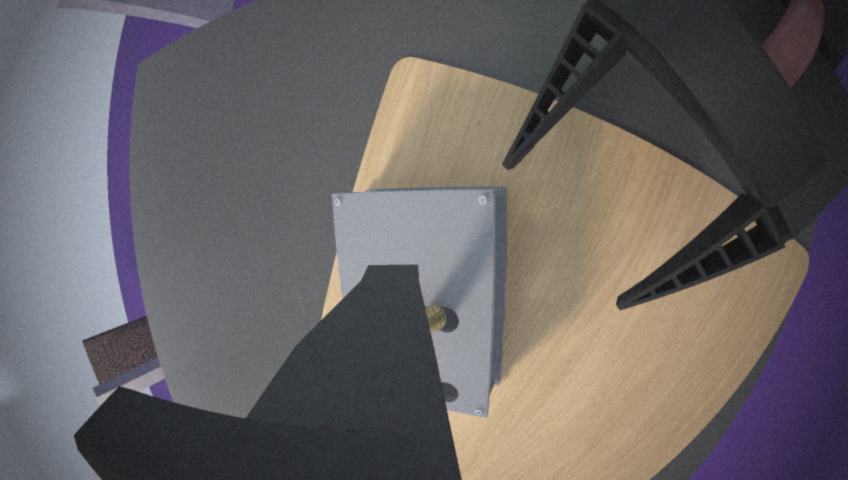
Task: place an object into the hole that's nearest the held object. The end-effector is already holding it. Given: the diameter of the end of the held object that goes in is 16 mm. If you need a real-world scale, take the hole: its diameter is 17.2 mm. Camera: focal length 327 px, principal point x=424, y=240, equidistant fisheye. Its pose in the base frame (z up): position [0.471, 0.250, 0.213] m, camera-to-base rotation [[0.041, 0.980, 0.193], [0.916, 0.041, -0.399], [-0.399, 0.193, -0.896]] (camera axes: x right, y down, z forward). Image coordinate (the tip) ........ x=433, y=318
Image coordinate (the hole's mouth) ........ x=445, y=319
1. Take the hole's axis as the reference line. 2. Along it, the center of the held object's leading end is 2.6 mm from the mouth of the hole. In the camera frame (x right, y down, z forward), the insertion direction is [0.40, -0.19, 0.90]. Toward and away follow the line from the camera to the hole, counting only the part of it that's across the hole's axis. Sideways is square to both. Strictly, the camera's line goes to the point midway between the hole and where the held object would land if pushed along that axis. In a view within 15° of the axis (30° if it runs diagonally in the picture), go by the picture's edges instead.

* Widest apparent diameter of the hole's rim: 28 px
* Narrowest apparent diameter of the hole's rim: 24 px
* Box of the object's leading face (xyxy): [422, 306, 445, 330]
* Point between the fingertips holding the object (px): x=395, y=310
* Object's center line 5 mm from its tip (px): x=430, y=318
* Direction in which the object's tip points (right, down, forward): [0.38, 0.16, 0.91]
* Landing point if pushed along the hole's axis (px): x=435, y=316
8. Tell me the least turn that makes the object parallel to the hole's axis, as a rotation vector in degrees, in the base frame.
[1, 20, 0]
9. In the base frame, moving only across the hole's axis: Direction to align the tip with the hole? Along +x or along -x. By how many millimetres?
+x, 1.3 mm
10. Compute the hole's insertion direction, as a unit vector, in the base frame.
[0.00, 0.00, -1.00]
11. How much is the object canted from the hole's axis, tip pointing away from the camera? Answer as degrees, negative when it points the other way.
+16
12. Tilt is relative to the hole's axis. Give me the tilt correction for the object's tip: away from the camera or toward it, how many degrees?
Toward the camera, 16°
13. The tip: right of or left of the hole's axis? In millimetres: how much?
Left, 5.6 mm
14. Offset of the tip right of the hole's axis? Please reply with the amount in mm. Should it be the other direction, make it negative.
-5.6
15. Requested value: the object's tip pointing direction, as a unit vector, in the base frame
[0.34, -0.01, -0.94]
